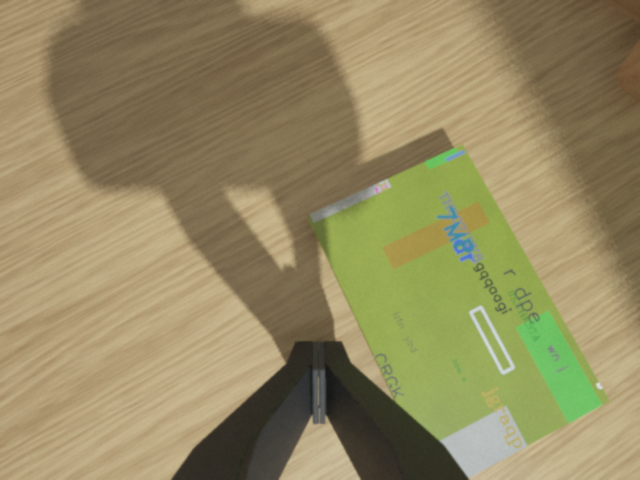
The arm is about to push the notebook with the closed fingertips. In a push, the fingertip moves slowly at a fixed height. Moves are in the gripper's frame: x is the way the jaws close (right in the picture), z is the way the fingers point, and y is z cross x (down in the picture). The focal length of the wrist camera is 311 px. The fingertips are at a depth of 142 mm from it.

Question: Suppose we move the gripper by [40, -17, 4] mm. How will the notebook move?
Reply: It slides along with almost no turn.
